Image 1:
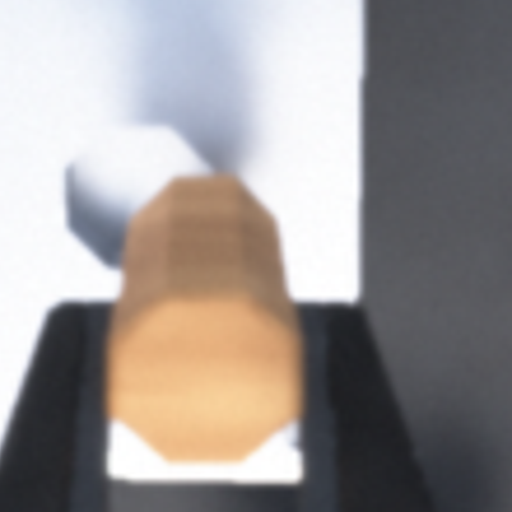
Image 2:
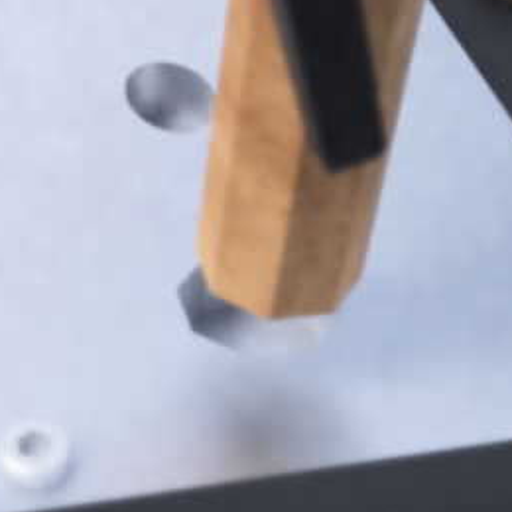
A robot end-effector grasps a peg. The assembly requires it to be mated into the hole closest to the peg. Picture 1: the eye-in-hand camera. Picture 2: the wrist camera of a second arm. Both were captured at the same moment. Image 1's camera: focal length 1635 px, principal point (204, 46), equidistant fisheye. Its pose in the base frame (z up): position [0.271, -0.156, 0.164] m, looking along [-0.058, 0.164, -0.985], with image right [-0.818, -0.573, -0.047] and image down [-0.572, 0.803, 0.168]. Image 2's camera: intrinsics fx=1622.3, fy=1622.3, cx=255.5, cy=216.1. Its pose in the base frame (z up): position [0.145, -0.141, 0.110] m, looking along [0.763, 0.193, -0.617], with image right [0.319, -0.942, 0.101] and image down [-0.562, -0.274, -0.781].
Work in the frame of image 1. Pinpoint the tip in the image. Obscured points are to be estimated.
(204, 244)
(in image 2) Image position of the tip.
(277, 268)
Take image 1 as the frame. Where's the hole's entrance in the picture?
(138, 200)
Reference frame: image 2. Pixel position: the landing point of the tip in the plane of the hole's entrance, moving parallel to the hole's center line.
(265, 353)
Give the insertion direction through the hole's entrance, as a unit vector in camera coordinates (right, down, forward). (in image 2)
[-0.10, 0.78, 0.62]
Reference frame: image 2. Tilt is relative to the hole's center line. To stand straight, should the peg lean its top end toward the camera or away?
away
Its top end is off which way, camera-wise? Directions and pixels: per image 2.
Toward the camera.
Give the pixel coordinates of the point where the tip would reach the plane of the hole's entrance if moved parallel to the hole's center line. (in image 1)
(209, 215)
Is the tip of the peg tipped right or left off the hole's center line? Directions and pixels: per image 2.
left
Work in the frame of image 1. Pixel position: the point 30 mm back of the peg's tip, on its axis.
(204, 355)
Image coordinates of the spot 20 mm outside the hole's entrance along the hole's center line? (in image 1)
(118, 260)
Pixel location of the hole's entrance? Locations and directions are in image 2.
(258, 301)
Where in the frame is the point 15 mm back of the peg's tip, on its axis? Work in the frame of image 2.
(301, 134)
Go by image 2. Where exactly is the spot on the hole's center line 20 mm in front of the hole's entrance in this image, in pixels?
(281, 129)
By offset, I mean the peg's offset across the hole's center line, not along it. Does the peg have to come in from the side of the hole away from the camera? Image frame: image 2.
No
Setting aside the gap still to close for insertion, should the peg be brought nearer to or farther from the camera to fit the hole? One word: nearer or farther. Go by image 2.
farther
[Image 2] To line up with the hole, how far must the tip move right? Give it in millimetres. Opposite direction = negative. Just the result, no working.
-1.3
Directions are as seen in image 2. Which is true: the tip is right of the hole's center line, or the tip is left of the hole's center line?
right
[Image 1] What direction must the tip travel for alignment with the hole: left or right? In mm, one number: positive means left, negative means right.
7.2
